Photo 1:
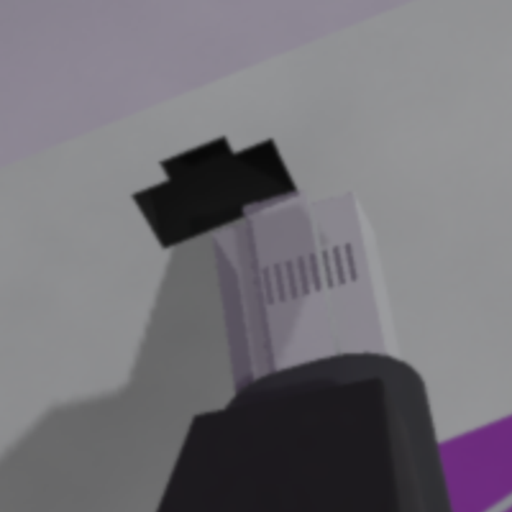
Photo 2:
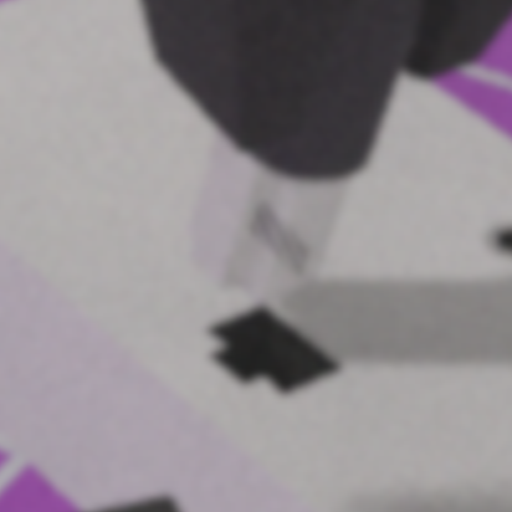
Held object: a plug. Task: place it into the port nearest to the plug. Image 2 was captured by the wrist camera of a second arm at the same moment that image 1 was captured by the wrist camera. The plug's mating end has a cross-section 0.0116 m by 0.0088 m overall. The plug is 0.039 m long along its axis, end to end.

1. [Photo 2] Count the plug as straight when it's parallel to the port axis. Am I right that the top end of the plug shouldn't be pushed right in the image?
Yes
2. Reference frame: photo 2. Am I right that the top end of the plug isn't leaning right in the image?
No
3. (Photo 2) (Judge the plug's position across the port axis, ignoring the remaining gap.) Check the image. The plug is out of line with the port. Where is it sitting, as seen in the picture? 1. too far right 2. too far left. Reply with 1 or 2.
2
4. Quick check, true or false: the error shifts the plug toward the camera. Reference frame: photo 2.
False
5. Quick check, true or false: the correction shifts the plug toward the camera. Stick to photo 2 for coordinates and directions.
True
